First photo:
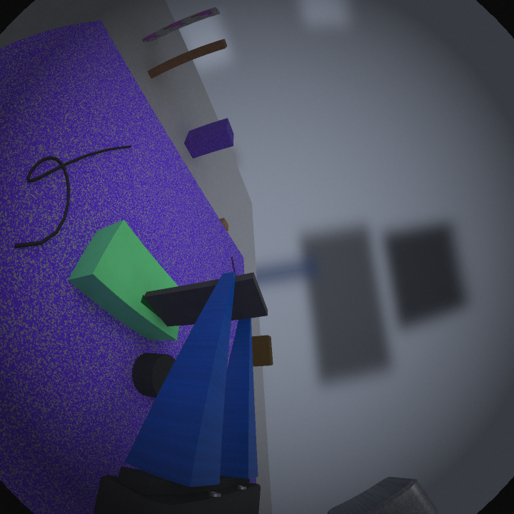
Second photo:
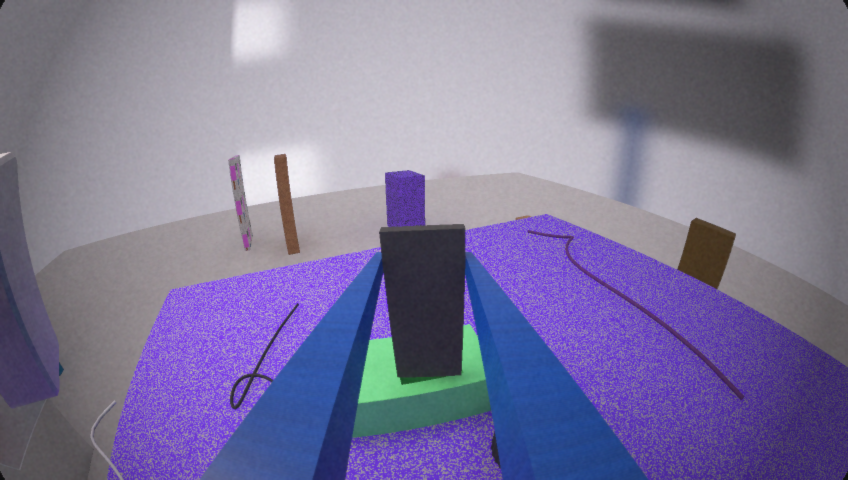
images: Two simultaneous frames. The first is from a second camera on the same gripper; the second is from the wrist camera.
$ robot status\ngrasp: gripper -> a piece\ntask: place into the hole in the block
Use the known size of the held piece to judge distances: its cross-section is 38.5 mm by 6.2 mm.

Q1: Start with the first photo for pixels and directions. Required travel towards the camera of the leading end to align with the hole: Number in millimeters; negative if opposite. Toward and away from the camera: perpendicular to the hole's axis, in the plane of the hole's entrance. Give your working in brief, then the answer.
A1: The first photo: leading end at (156, 310), hole at (155, 309)
The second photo: leading end at (429, 373), hole at (431, 375)
Let g be the gap along the axis, d the offset away from the first photo's camera, and s the offset downward in the first photo
s ≈ 0.3 mm
In the first photo it looks 1.4 mm out along the axis: 0.77 g + 0.64 d = 1.4
In the second photo it looks -1.5 mm across the axis (right is positive): 0.69 d + 0.72 s = -1.5
Solving: g = 3.9 mm, d = -2.5 mm
Answer: -2.5
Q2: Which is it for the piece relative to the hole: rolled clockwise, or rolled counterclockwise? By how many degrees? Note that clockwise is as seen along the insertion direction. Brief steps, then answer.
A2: Across its leading end, its midline runs from (144, 294) to (168, 323)
Matched to the hole, that would run from (143, 298) to (169, 319)
So it's rolled about 14° clockwise
Answer: 14 deg clockwise
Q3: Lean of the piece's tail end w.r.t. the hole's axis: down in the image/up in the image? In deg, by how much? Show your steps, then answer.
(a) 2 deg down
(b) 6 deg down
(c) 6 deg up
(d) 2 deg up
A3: Leading end at (156, 310)
50 mm back along its center line: (206, 304)
If it were straight, that would be at (207, 306)
The difference has a component of 2.2 px up in the image
At about 1.3 px/mm, that's 2.2 / 1.3 = 1.7 mm
Its tail end leans asin(1.7 / 50) = 2° that way, so its leading end points down in the image
Answer: d
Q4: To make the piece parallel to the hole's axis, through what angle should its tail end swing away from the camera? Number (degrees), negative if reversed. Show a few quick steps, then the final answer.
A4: Leading end at (156, 310)
50 mm back along its center line: (206, 304)
If it were straight, that would be at (207, 306)
The difference has a component of 0.4 px towards the camera
At about 0.56 px/mm, that's 0.4 / 0.56 = 0.7 mm
Its tail end leans asin(0.7 / 50) = 1° that way, so its leading end points away from the camera
Answer: 1
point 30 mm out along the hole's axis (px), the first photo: (182, 307)
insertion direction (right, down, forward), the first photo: [-0.97, 0.17, 0.19]
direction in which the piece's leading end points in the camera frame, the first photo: [-0.96, 0.20, 0.19]
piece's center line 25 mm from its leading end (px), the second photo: (427, 343)
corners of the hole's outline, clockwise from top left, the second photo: (399, 376), (460, 365), (463, 372), (401, 384)
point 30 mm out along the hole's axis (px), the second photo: (432, 340)
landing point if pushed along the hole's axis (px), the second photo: (429, 377)
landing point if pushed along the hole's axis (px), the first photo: (153, 310)
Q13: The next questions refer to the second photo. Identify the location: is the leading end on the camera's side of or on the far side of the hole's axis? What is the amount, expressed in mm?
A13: 1.9 mm to the camera's side
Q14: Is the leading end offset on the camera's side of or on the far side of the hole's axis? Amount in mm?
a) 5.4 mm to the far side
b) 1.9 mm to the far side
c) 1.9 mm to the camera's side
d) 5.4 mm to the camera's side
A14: c
